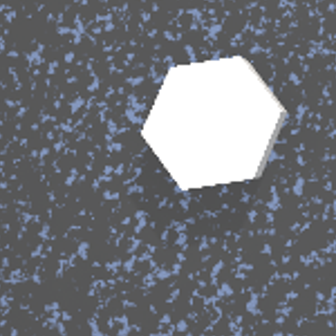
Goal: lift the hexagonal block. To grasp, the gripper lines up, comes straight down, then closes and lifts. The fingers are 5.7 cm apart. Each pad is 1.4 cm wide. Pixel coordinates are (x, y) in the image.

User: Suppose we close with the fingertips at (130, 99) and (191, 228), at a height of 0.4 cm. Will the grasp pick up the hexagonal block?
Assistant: No
